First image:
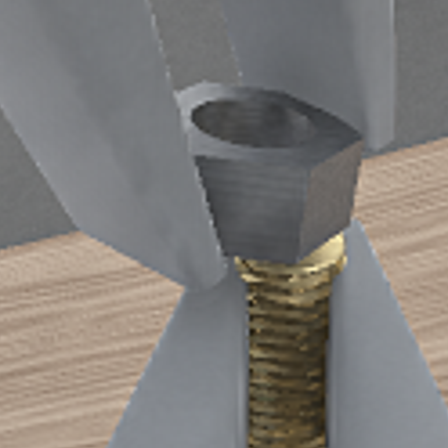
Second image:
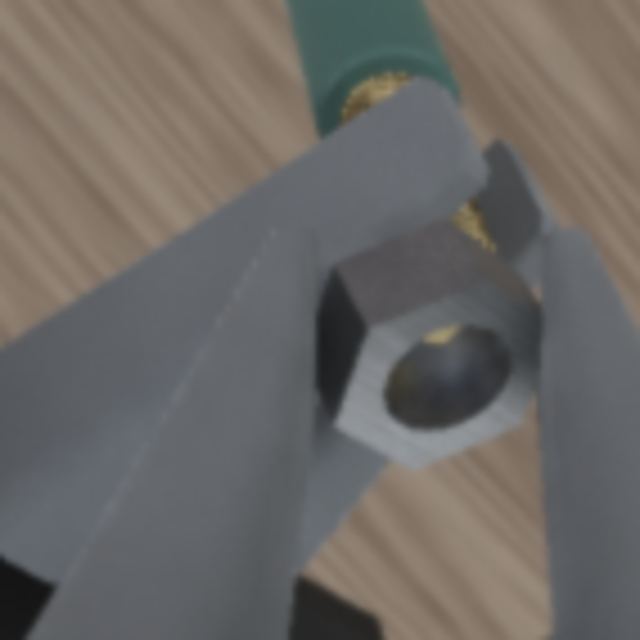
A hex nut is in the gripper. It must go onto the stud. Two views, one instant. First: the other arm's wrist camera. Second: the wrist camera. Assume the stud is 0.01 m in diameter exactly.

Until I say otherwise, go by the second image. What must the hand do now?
Tilt the hex nut's tail end 9° left and 3° closer to the camera, pivoting on its leading end. Move the hex nut 3 mm right and 3 mm farther from the camera. Then push it straight on.
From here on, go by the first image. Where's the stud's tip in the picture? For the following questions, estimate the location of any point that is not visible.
(290, 239)
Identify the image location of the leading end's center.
(240, 215)
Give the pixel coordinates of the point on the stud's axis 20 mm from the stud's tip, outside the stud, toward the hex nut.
(292, 27)
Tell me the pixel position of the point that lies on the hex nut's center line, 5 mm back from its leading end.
(247, 161)
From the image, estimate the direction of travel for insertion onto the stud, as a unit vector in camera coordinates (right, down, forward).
[0.00, 0.90, 0.43]
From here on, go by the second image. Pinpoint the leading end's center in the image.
(409, 311)
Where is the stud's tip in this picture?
(449, 300)
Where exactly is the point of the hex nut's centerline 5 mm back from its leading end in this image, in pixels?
(432, 351)
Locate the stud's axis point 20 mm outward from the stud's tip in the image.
(504, 469)
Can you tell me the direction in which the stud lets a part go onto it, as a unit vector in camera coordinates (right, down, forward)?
[-0.16, -0.46, 0.88]
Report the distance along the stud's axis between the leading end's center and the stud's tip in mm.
3 mm
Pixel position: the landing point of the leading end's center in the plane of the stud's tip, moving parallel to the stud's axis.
(401, 286)
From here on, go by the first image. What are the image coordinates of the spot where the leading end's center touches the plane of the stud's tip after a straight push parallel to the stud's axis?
(240, 248)
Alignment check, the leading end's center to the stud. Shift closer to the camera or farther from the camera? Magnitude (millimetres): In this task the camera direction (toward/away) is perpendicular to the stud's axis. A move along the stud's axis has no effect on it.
Farther, 1 mm
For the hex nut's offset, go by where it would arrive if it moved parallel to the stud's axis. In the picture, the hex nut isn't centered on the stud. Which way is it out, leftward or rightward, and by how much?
Leftward, 4 mm
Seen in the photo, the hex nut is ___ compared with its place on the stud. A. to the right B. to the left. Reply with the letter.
B
